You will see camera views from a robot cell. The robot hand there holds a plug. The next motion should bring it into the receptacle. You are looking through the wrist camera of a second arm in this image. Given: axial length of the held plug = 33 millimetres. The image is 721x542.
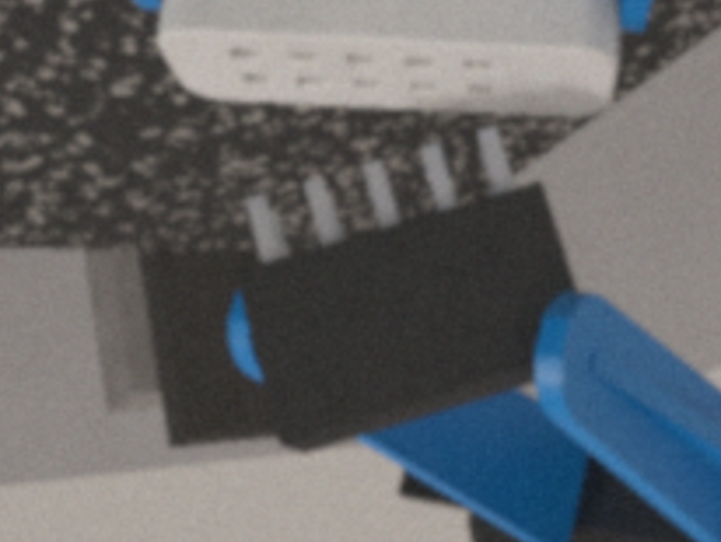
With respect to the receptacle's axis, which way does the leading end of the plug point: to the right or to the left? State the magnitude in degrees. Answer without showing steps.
20 degrees left
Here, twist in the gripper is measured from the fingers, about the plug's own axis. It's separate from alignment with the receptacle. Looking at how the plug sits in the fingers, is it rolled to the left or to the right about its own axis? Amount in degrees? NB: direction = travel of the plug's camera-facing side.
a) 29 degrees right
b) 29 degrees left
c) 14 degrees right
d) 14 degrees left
a
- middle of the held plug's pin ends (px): [375, 173]
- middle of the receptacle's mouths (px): [364, 73]
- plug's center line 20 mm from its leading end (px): [416, 311]
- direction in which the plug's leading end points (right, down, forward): [-0.29, -0.93, 0.24]
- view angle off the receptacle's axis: 66 degrees
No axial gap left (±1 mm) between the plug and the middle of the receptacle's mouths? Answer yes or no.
no
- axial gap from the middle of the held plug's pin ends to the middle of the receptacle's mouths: 15 mm
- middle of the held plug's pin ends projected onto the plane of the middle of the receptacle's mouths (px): [384, 76]
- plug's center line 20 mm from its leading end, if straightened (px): [362, 316]
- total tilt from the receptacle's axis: 20 degrees
